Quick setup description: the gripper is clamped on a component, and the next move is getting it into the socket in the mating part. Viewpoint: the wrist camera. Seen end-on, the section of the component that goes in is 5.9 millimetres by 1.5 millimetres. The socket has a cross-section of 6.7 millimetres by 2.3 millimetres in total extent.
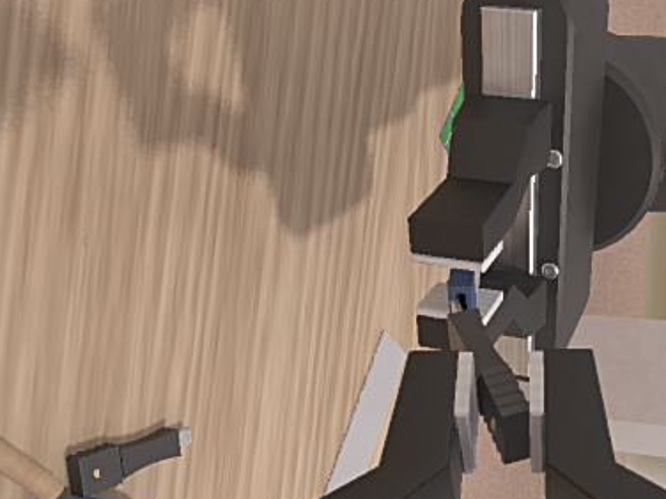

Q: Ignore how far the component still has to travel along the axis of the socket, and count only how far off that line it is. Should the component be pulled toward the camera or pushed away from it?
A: pushed

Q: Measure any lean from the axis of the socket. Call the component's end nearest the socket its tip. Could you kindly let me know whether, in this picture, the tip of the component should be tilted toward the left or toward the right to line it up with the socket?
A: The tip should be tilted toward the right.

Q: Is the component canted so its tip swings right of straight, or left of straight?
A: Left

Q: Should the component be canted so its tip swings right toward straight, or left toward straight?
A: Right

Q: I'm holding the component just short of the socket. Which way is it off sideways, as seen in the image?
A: Left.

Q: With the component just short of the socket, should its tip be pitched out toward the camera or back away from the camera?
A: Out toward the camera

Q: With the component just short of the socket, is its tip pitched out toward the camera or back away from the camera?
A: Back away from the camera
